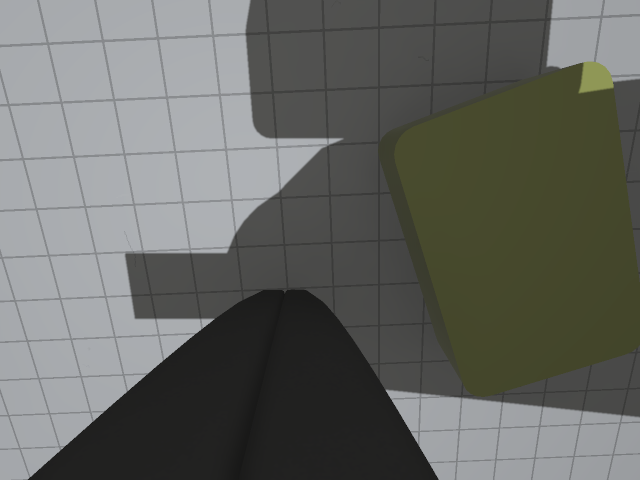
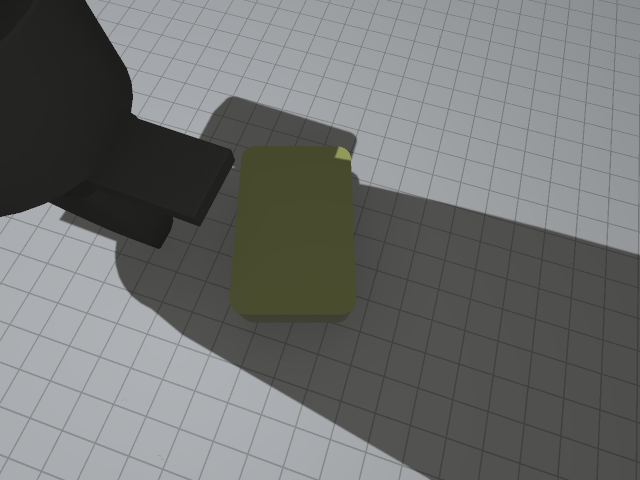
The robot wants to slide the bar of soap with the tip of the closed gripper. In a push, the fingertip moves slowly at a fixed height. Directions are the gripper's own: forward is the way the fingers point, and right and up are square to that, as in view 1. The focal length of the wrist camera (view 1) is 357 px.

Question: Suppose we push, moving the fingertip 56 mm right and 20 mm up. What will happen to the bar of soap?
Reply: It slides along with almost no turn.

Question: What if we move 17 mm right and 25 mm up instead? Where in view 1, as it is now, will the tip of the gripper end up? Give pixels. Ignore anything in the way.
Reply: [341, 226]
